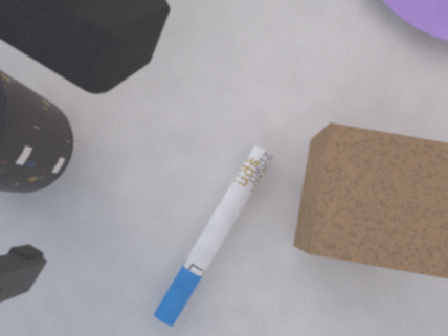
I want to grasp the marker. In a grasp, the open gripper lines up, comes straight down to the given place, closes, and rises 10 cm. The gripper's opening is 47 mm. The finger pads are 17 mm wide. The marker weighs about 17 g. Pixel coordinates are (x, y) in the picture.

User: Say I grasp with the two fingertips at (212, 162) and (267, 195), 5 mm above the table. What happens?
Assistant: It's held firmly, and lifts cleanly.
